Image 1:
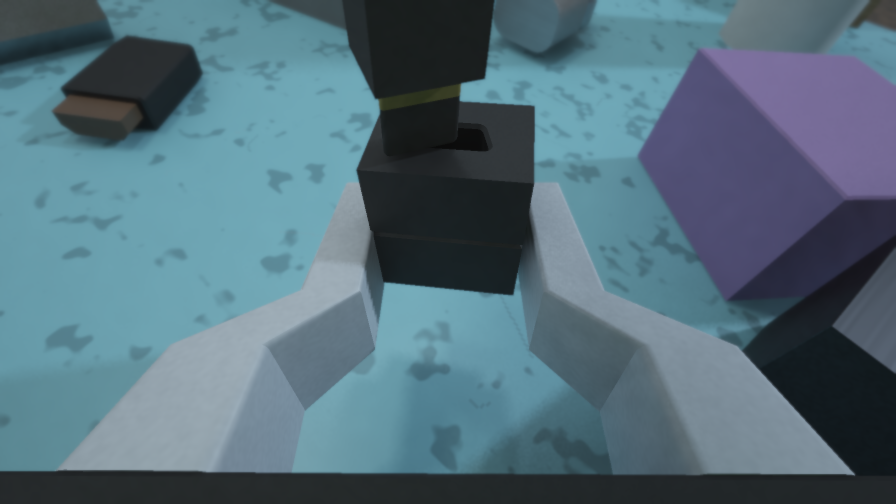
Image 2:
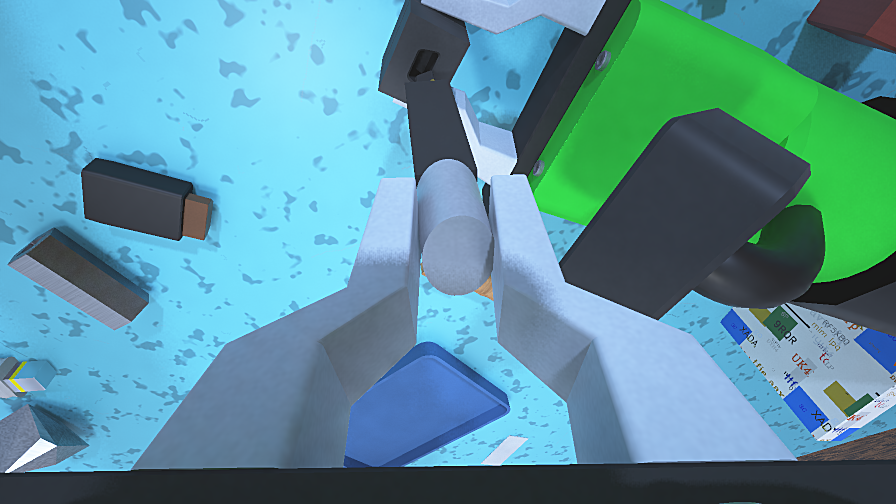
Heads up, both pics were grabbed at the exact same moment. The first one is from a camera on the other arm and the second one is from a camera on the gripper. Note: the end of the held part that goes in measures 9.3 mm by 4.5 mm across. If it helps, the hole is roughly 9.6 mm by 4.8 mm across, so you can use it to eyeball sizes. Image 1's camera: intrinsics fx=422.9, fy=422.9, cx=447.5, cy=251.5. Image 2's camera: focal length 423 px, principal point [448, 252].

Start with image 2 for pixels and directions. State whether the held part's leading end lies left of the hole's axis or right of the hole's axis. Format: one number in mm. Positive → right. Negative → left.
+0.4
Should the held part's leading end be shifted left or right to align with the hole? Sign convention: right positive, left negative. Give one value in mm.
-0.4
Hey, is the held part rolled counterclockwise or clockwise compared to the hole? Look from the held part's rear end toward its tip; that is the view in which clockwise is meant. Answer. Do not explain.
counterclockwise
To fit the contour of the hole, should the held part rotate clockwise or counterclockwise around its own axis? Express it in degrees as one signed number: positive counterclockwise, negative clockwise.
-29
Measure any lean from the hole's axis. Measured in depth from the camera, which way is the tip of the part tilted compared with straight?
Away from the camera
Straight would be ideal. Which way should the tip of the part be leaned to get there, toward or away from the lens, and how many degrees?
Toward the lens, 2°
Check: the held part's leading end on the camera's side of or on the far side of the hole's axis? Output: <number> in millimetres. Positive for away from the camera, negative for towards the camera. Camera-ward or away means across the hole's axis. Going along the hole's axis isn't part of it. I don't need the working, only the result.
+4.8
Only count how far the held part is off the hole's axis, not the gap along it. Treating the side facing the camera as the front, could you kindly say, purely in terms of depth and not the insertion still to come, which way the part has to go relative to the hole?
Toward the front
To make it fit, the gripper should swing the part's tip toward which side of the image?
Right
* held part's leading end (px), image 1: [416, 138]
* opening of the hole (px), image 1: [452, 135]
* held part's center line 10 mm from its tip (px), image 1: [414, 60]
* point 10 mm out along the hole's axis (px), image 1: [451, 58]
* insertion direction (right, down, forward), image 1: [0.02, 0.63, 0.77]
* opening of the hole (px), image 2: [422, 68]
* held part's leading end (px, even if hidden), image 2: [425, 88]
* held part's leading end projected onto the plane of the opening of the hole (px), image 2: [424, 86]
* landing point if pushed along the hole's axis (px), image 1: [417, 145]
